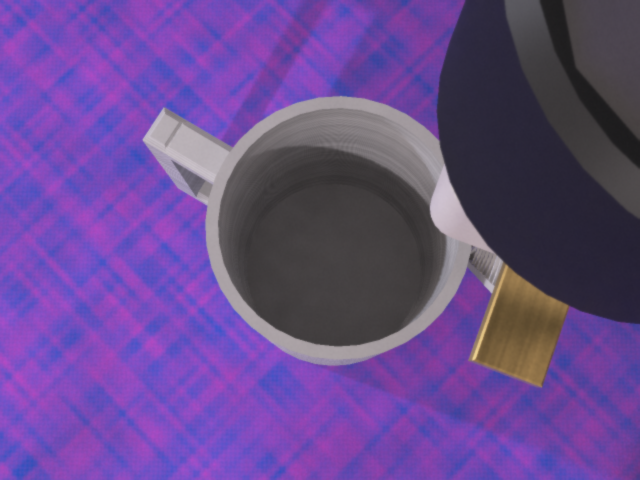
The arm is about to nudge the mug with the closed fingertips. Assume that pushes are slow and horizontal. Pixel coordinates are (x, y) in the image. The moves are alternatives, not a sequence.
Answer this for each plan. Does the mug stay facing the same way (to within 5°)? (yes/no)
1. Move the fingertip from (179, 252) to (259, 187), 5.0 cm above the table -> no
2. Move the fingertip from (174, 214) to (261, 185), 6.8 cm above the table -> no
